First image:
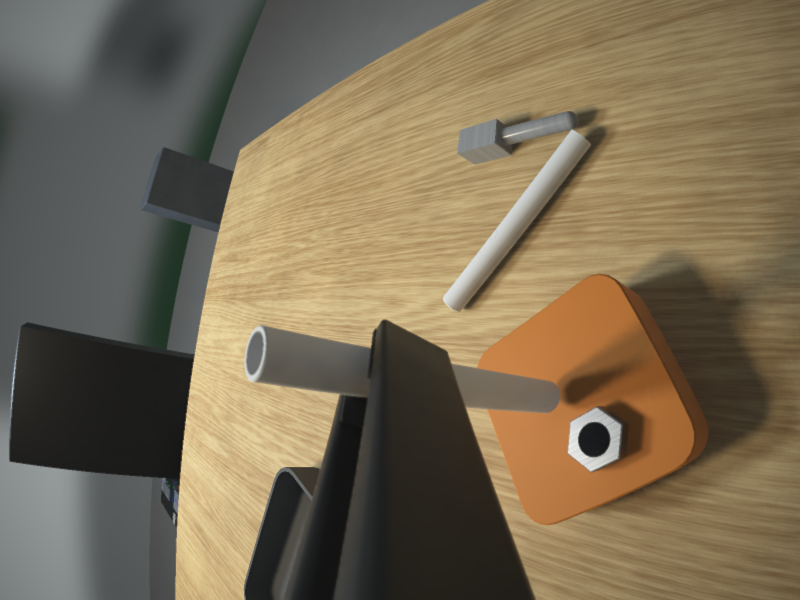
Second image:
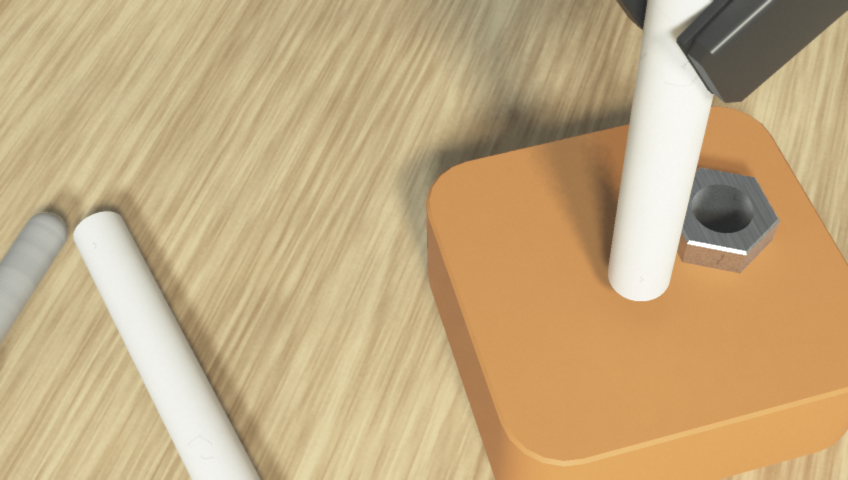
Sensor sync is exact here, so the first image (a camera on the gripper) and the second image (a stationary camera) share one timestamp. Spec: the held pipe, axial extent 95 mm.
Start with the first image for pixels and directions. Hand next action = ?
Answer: Tilt the held pipe's tail end 3° toward the camera, pivoting on its tip. Move the held pipe 1.36 cm down in the image and 1.67 cm toward the camera. Then push it straight in.
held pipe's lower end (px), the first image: (545, 396)
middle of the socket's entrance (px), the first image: (593, 439)
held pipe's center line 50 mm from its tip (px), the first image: (434, 382)
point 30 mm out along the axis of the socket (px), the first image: (546, 445)
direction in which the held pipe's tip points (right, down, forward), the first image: [0.76, 0.22, 0.61]
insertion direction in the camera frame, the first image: [0.73, 0.20, 0.65]
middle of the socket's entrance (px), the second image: (722, 208)
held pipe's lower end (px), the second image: (639, 274)
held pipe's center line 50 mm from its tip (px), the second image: (675, 81)
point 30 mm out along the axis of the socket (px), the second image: (759, 93)
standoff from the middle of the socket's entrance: 0.04 cm
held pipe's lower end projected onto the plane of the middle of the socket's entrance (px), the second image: (638, 275)
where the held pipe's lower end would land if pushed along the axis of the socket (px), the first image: (546, 396)
